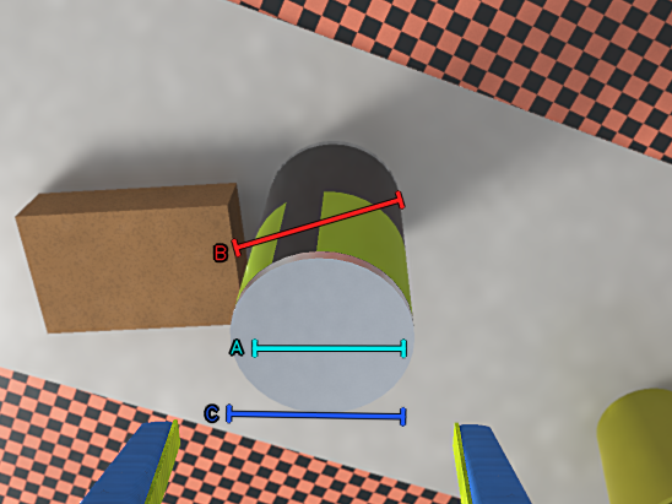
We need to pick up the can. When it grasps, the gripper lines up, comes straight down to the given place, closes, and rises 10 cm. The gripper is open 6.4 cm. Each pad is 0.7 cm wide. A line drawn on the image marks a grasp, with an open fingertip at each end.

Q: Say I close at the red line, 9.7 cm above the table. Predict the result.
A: It slips out as the fingers close.
